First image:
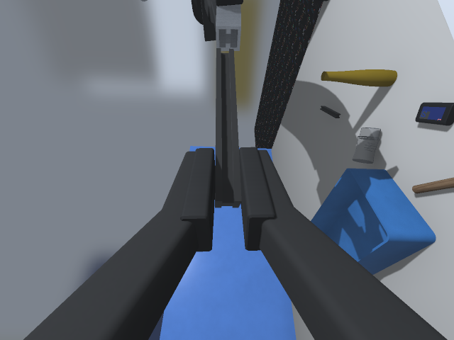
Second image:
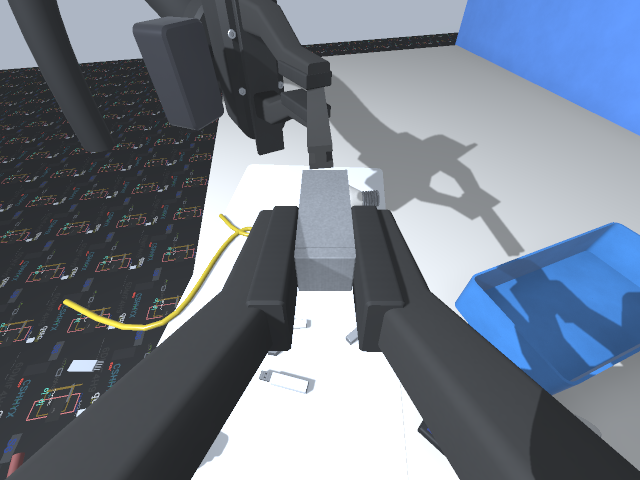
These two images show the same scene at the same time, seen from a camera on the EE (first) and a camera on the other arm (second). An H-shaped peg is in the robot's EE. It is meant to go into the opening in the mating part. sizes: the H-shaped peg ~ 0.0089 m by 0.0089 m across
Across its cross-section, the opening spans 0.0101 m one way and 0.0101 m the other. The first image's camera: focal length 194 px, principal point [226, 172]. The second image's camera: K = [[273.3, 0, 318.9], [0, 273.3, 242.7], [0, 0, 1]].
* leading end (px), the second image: [320, 157]
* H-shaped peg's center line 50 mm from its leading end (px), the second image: [316, 107]
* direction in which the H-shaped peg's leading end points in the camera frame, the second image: [0.03, 0.71, -0.70]
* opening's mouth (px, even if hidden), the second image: [324, 188]

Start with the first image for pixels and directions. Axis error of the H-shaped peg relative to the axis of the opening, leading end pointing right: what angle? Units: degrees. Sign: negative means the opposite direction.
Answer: -2

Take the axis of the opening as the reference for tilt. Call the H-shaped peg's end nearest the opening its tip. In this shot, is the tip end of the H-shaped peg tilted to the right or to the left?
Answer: It's tilted to the left.
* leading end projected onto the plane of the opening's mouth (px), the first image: [225, 36]
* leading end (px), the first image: [224, 56]
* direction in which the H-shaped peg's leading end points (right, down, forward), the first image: [-0.02, -0.91, 0.42]
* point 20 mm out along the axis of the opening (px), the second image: [324, 156]
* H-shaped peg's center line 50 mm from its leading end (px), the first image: [226, 135]

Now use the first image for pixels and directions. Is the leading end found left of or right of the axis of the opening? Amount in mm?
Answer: left, 1.8 mm

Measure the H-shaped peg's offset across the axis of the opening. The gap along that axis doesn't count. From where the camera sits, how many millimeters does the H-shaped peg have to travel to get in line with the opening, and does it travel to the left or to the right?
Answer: 1.8 mm, to the right
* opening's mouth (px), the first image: [228, 39]
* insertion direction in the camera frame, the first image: [0.01, -0.93, 0.38]
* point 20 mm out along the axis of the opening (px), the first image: [227, 64]

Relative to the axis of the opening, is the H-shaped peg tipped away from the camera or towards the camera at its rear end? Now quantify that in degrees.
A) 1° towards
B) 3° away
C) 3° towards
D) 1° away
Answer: C

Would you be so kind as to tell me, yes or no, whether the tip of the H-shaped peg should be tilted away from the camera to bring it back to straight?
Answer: No
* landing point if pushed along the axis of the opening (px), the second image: [320, 183]

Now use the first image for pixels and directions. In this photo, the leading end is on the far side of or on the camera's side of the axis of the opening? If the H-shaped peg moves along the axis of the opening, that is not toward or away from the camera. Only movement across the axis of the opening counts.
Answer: camera's side

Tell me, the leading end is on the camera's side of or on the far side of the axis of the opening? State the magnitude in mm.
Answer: camera's side, 1.5 mm
